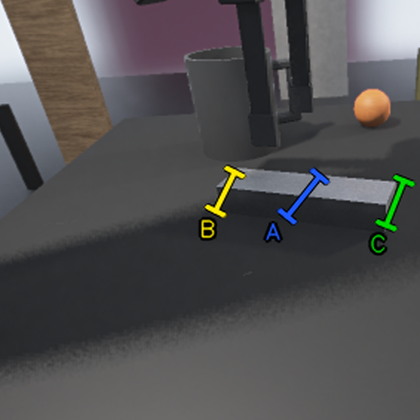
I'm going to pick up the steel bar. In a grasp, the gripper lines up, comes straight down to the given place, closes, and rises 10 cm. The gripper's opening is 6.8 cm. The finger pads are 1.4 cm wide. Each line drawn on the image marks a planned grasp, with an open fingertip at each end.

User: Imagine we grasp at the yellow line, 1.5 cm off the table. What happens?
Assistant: It swings in the fingers, since they grip too far from its center of mass.
